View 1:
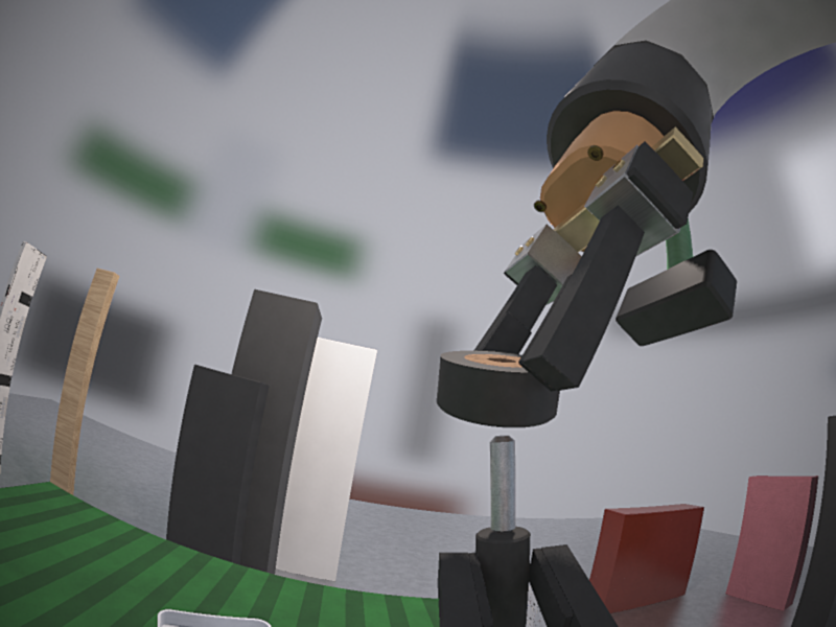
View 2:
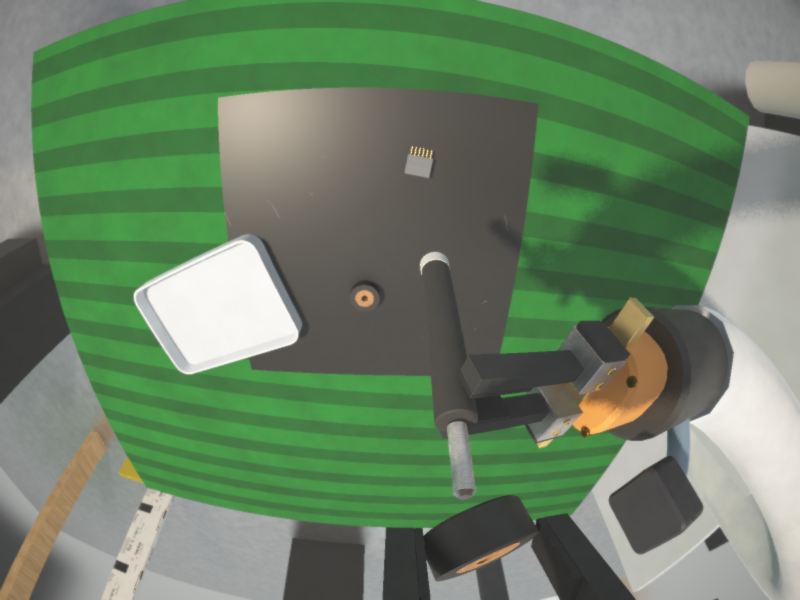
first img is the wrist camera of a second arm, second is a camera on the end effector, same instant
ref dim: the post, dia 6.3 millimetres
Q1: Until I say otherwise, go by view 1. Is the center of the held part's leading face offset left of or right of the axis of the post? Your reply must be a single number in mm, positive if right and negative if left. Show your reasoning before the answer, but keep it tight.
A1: Leading end at [496, 409], post at [502, 435]
Gap along the axis ≈ 6.7 mm
Pushed straight on, it lands at [497, 436]
Its miss has a component of 5.0 px left
Scale that way ≈ 4.07 px/mm
Offset = 5.0 / 4.07 = 1.2 mm
Answer: -1.2
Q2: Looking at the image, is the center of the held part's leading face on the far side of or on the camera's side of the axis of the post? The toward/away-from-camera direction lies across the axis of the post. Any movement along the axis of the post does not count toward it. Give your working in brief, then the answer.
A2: View 1: leading end at [496, 409], post at [502, 435]
View 2: leading end at [469, 521], post at [464, 497]
Let g be the gap along the axis, d the offset away from view 1's camera, and s the offset to the right in view 1
s ≈ -1.2 mm
In view 1 it looks 6.6 mm out along the axis: 1.0 g + 0.06 d = 6.6
In view 2 it looks 0.7 mm across the axis (right is positive): -0.79 d + 0.62 s = 0.7
Solving: g = 6.7 mm, d = -1.8 mm
Answer: camera's side
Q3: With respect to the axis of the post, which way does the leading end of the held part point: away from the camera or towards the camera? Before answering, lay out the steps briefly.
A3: If it were straight, the held part would be seen about 91° from end-on
It's seen about 74° from end-on
Its tail end leans 91 - 74 = 17° towards the camera, so its leading end points away from the camera
Answer: away
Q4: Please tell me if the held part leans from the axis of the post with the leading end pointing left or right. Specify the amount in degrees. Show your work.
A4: Leading end at [496, 409]
10 mm back along its center line: [501, 369]
If it were straight, that would be at [494, 368]
The difference has a component of 6.3 px right
At about 4.09 px/mm, that's 6.3 / 4.09 = 1.5 mm
Its tail end leans asin(1.5 / 10) = 9° that way, so its leading end points left
Answer: 9° left
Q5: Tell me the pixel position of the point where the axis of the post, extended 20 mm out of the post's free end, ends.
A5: [498, 356]
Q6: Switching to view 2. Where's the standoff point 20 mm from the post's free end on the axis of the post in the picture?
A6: [471, 565]
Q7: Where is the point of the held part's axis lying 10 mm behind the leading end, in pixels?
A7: [485, 552]
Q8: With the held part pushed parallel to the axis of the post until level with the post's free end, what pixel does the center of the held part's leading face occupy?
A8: [467, 499]
